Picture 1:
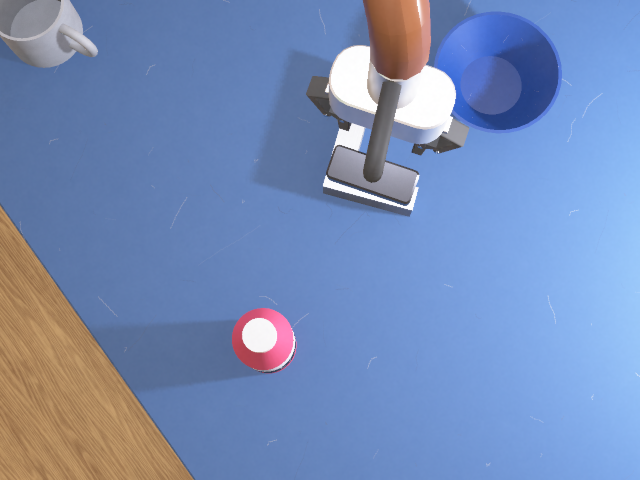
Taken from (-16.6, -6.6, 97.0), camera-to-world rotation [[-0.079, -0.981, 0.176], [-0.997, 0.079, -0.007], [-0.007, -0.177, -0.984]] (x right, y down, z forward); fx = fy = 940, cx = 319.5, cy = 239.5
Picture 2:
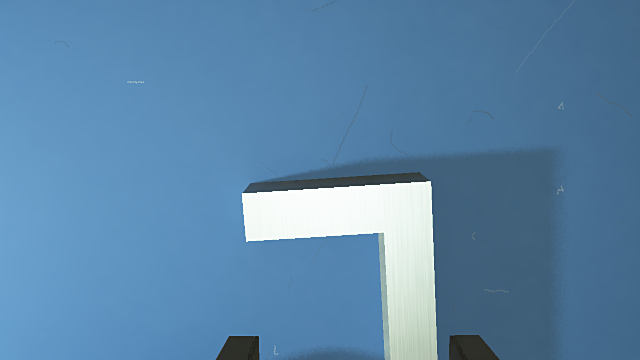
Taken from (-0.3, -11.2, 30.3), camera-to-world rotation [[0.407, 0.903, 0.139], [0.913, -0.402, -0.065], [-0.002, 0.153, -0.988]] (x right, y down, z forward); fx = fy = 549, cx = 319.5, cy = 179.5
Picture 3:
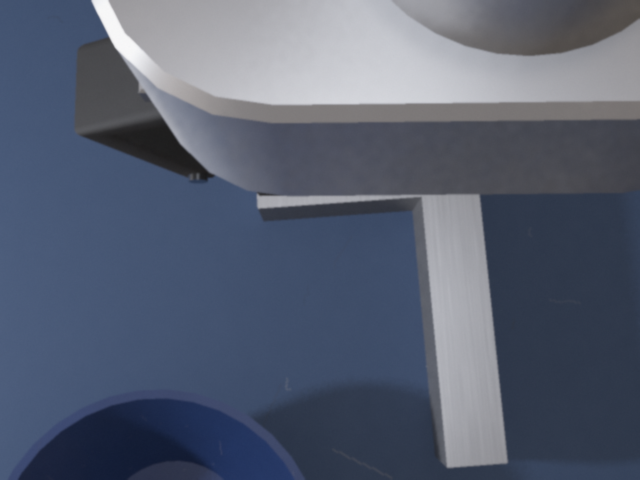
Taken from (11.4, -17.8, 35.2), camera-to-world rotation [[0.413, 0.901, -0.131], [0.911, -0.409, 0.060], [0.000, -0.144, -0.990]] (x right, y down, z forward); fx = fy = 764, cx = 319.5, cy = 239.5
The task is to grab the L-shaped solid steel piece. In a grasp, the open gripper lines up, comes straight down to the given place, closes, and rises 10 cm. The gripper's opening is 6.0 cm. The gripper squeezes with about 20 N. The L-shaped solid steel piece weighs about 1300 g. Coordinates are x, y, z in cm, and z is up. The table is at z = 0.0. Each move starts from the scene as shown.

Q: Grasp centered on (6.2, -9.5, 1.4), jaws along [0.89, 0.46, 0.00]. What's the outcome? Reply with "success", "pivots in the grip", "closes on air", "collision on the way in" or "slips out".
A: slips out

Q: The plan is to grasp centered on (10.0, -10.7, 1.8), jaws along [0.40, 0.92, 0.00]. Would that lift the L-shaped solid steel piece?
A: Yes

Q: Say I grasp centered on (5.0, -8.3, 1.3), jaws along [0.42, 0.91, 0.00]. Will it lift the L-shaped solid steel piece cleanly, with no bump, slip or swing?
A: No.

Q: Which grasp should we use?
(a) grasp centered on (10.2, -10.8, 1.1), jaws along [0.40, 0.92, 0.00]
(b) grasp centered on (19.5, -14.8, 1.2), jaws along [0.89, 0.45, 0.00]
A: (a)

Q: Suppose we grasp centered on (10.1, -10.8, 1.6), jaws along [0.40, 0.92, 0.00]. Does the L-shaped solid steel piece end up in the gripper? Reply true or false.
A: true

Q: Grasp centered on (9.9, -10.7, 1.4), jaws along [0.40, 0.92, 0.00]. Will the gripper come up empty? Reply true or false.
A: false

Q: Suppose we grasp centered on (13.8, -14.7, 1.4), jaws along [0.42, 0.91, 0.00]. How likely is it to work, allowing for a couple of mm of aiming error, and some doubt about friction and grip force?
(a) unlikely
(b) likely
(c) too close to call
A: a

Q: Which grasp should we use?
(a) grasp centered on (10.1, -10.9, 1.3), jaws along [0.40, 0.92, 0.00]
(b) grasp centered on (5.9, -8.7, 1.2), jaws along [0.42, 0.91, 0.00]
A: (a)
